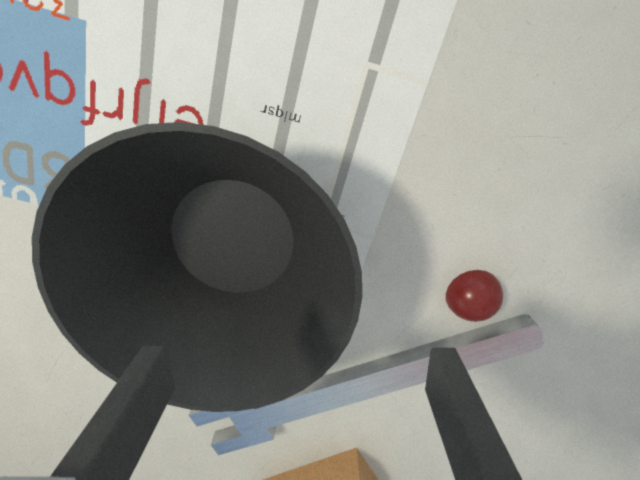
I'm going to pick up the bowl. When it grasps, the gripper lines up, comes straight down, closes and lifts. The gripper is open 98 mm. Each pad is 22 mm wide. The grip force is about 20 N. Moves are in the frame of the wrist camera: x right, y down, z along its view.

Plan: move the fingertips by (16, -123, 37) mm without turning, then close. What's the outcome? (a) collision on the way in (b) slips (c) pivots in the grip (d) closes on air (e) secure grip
d

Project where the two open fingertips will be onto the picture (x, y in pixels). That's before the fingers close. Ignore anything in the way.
(237, 88) and (437, 87)

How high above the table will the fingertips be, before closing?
38 mm
